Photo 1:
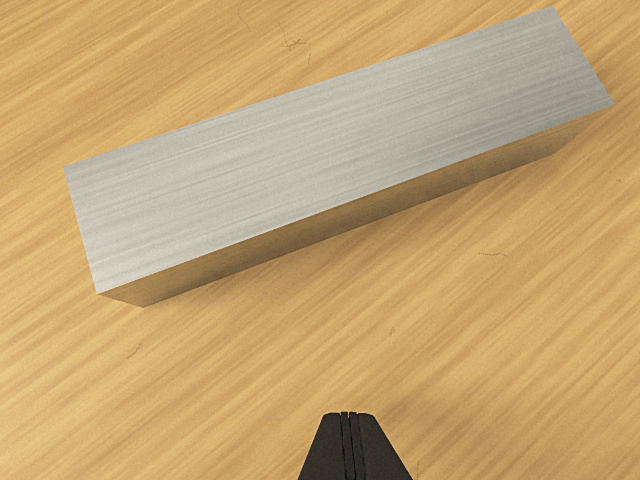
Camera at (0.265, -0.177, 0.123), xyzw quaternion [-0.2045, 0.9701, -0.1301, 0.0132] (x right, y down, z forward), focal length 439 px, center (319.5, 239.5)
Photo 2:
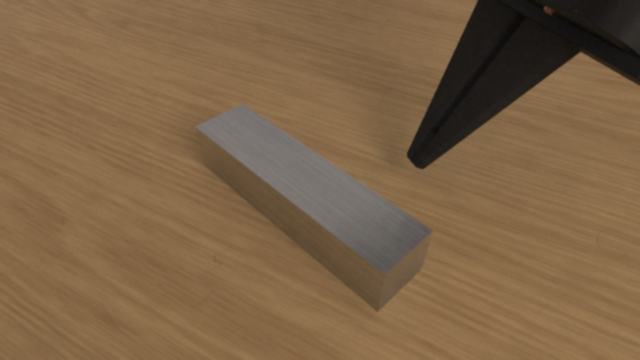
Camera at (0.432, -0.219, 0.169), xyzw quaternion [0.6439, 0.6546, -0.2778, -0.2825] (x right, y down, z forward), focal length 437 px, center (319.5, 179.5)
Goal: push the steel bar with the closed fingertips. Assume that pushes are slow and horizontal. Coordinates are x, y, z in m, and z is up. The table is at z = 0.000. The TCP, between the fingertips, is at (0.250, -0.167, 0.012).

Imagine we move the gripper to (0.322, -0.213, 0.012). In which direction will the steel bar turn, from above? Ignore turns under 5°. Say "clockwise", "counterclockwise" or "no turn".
clockwise
